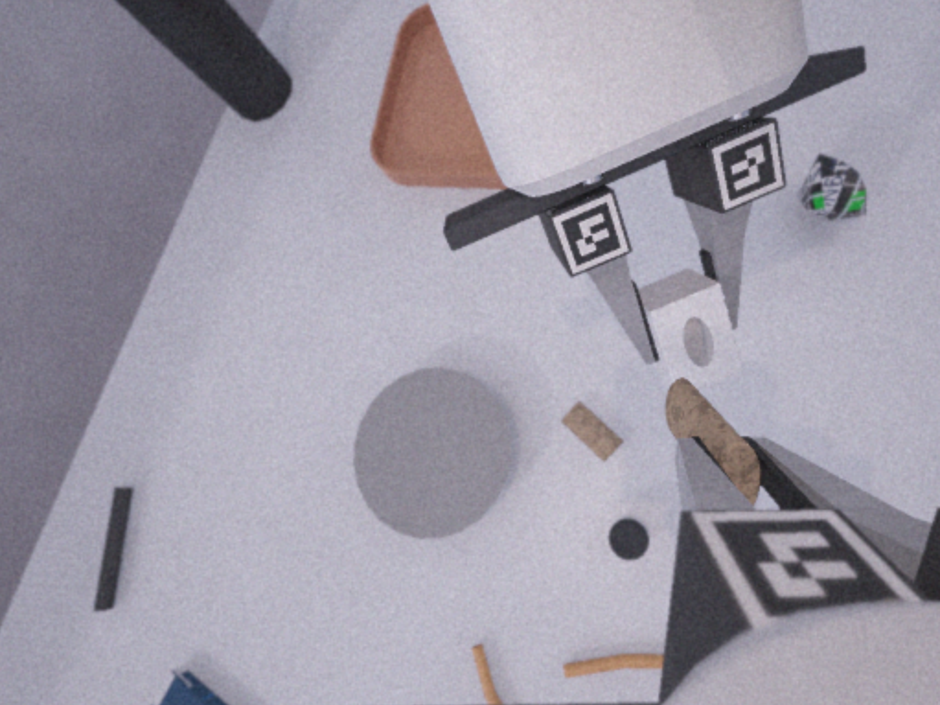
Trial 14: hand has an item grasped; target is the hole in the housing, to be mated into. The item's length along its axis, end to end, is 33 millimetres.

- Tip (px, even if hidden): (681, 407)
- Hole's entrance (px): (698, 342)
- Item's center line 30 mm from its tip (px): (732, 474)
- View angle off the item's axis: 30°
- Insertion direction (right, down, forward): [-0.07, -0.35, 0.93]
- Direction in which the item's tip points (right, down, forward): [-0.01, -0.31, 0.95]
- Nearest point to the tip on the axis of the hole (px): (745, 379)
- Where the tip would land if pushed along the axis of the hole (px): (646, 365)
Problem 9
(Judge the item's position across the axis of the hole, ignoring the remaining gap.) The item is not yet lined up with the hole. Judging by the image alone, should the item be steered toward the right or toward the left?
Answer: Toward the right
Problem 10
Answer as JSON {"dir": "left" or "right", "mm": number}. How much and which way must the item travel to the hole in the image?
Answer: {"dir": "right", "mm": 14.9}
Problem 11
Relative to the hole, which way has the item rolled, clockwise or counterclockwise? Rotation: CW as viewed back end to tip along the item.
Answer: Clockwise
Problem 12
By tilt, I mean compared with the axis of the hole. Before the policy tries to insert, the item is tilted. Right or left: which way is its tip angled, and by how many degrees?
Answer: Right, 3 degrees
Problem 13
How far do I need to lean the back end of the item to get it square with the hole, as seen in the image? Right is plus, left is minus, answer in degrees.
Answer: 3°
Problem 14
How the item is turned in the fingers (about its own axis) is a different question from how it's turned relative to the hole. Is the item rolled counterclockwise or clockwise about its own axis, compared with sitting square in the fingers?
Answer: Counterclockwise
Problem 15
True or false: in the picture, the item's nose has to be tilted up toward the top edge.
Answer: True
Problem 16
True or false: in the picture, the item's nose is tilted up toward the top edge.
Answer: False
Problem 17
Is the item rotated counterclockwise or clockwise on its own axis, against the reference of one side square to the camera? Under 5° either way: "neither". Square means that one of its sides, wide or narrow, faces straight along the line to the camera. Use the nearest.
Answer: Clockwise
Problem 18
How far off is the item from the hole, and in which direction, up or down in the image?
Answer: 6.9 mm down
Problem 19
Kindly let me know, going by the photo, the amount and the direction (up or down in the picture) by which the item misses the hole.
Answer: Down, 6.9 mm
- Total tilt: 4°
